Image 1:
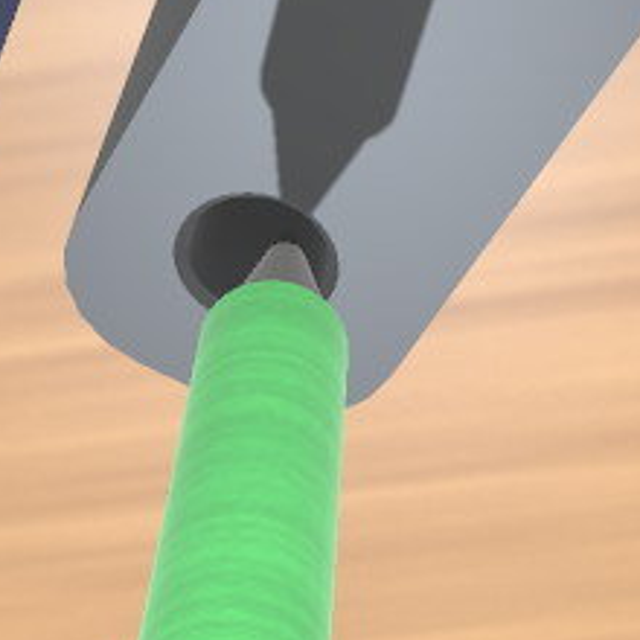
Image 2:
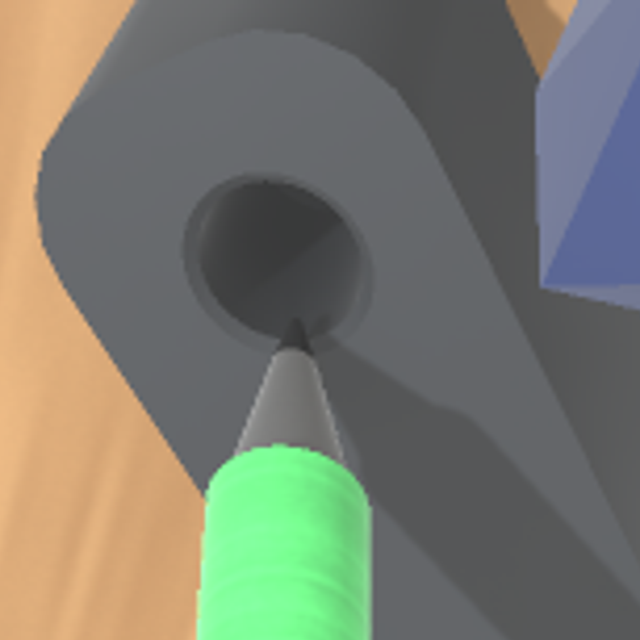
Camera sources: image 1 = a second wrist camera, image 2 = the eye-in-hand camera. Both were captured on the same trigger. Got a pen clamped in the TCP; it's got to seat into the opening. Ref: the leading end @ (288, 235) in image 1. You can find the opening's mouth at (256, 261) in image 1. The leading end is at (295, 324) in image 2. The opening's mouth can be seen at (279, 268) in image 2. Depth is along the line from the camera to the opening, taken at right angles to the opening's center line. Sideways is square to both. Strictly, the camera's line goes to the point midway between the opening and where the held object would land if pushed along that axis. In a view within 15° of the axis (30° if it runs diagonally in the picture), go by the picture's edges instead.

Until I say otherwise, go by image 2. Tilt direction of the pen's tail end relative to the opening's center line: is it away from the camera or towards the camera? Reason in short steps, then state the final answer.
If it were straight, the pen would be seen about 28° from end-on
It's seen about 36° from end-on
Its tail end leans 36 - 28 = 8° away from the camera, so its leading end points towards the camera
Answer: Away
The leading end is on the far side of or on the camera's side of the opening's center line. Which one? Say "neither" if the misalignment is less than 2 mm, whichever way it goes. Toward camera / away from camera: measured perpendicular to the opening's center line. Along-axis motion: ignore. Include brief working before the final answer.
Image 2: leading end at (295, 324), opening at (279, 268)
Image 1: leading end at (288, 235), opening at (256, 261)
Let g be the gap along the axis, d the offset away from image 2's camera, and s the offset to the right in image 2
s ≈ 2.0 mm
In image 2 it looks 2.8 mm out along the axis: 0.44 g + 0.9 d - 0.02 s = 2.8
In image 1 it looks -2.4 mm out along the axis: 0.59 g - 0.37 d - 0.72 s = -2.4
Solving: g = 0.3 mm, d = 3.0 mm
Answer: Far side
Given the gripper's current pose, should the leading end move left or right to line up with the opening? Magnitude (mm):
Left, 2.0 mm
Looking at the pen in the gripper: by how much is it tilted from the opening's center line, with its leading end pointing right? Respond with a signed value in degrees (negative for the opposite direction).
-9
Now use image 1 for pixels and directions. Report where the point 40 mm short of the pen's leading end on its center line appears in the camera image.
(250, 525)
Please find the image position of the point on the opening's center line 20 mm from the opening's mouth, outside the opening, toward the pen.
(214, 435)
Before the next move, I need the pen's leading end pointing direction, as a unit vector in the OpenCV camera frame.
[-0.12, -0.49, 0.87]
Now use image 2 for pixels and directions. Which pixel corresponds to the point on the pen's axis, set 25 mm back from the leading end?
(285, 593)
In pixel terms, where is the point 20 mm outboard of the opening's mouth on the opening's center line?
(224, 424)
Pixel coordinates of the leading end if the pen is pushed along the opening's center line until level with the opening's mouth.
(296, 322)
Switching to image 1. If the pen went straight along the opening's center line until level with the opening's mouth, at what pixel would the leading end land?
(289, 233)
